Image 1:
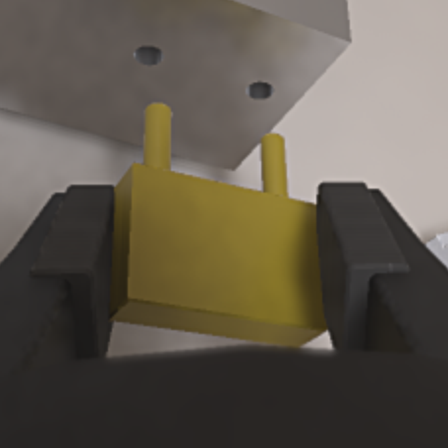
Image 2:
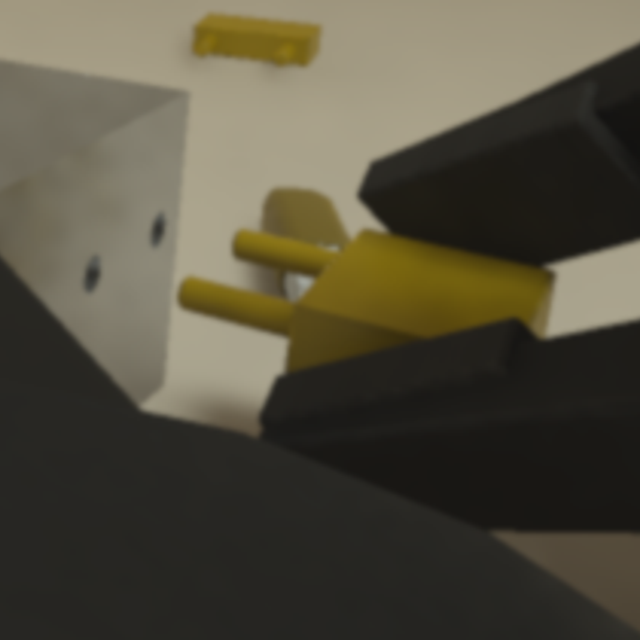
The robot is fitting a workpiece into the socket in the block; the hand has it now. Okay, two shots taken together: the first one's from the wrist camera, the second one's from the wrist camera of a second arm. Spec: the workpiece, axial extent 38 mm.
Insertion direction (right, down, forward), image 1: [0.00, -0.84, 0.55]
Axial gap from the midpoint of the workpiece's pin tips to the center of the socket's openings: 10.6 mm
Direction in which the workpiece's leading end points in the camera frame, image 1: [-0.03, -0.86, 0.51]
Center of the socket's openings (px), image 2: (126, 251)
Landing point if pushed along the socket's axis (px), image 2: (133, 247)

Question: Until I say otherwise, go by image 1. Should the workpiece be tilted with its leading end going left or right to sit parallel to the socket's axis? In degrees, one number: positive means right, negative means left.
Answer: 1
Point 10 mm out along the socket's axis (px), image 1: (204, 116)
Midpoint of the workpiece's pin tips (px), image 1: (216, 123)
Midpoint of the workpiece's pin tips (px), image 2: (209, 266)
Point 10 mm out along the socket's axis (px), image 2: (198, 269)
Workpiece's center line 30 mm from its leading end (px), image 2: (454, 328)
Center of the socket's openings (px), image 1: (205, 73)

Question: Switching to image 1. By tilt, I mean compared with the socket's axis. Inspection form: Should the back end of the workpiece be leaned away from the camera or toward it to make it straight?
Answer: The back end should be leaned 2° toward the camera.
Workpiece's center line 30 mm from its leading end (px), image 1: (219, 277)

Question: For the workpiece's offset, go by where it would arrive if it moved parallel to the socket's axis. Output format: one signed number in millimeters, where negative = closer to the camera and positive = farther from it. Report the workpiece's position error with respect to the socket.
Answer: 1.2

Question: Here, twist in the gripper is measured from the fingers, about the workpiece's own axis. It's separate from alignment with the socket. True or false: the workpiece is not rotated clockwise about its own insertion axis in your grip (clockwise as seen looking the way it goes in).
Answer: False

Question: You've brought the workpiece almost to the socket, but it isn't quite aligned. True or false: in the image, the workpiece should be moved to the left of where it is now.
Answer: True
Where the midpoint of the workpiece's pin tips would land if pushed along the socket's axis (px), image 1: (217, 78)
